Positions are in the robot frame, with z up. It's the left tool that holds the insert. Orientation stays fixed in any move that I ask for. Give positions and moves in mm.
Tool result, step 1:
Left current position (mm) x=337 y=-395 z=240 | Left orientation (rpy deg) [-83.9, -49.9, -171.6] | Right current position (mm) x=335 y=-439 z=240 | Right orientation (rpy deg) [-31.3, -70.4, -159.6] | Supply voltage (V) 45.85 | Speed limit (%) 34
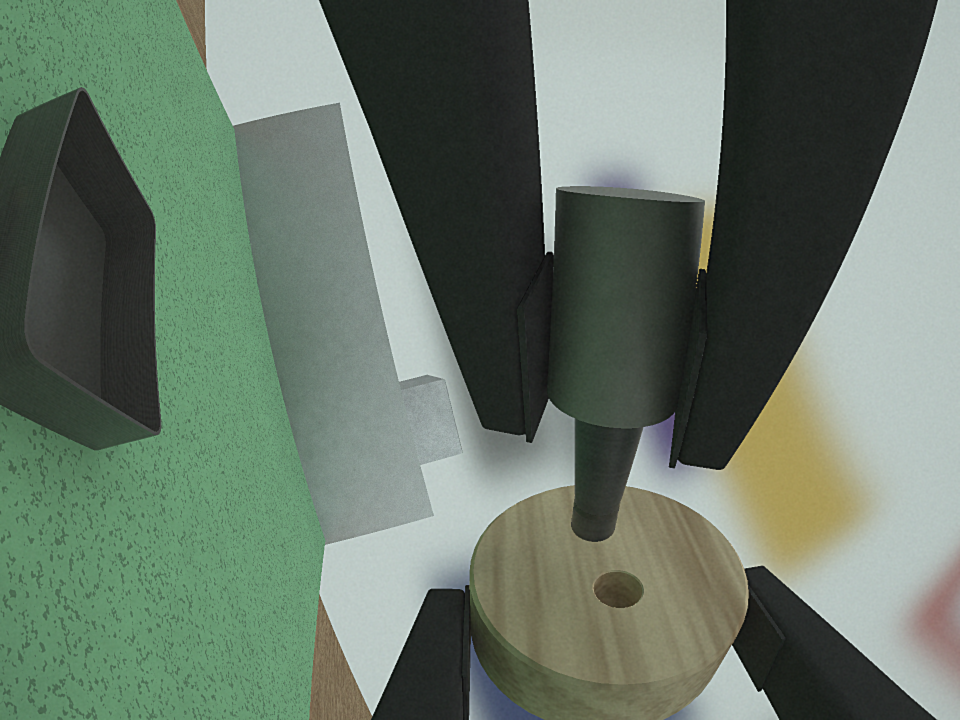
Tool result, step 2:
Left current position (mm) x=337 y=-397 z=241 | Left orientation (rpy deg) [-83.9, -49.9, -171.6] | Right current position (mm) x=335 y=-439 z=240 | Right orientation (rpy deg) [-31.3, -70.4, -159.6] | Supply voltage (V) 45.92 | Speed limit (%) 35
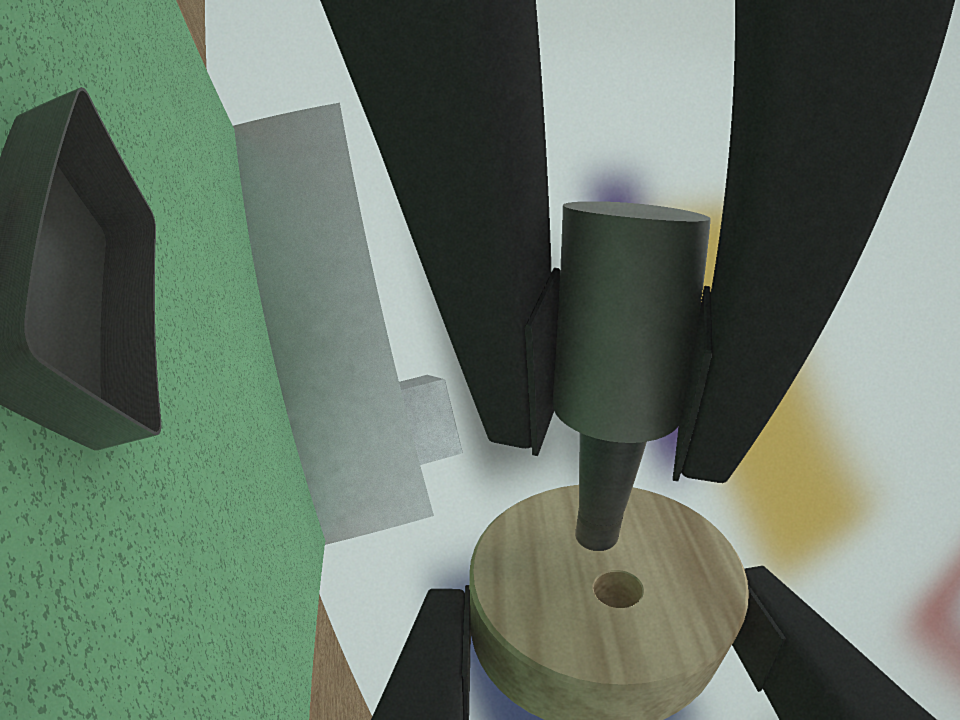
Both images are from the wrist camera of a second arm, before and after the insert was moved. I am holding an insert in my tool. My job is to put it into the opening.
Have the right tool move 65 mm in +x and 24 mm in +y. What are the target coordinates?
x=400 y=-415 z=240
